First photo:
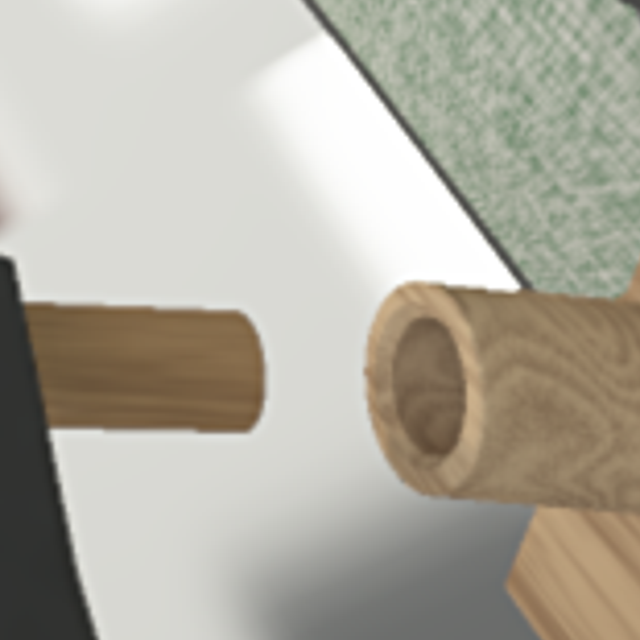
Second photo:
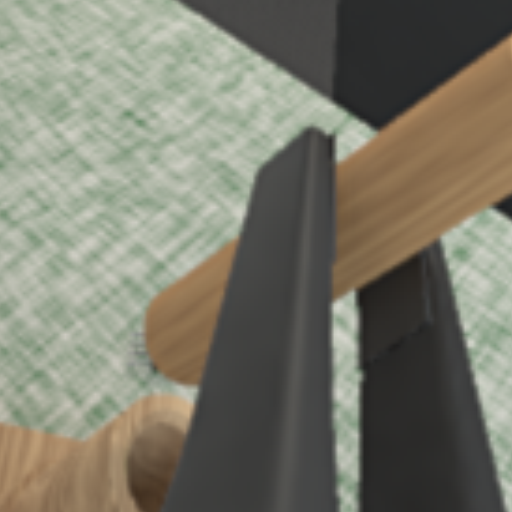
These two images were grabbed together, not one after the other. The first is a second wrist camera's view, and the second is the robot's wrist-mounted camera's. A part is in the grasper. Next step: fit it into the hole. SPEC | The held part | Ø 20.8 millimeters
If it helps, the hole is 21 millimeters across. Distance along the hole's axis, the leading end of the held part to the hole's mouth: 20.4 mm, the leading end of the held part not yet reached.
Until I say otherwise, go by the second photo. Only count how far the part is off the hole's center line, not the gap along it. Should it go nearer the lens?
Yes
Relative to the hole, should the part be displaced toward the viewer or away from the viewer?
Toward the viewer
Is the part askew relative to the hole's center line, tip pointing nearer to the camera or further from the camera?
further
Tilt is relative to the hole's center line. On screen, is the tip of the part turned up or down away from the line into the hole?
up
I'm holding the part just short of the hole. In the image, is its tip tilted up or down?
Up
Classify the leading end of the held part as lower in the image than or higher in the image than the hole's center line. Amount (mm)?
20.9 mm higher
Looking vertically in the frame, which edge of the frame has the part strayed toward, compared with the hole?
The top edge
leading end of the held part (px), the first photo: (238, 370)
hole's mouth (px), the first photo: (416, 383)
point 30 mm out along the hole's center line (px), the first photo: (230, 366)
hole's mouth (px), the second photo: (173, 470)
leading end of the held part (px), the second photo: (184, 335)
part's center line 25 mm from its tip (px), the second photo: (258, 285)
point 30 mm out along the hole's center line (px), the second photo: (263, 408)
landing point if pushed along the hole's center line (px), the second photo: (129, 379)
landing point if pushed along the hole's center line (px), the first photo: (349, 380)
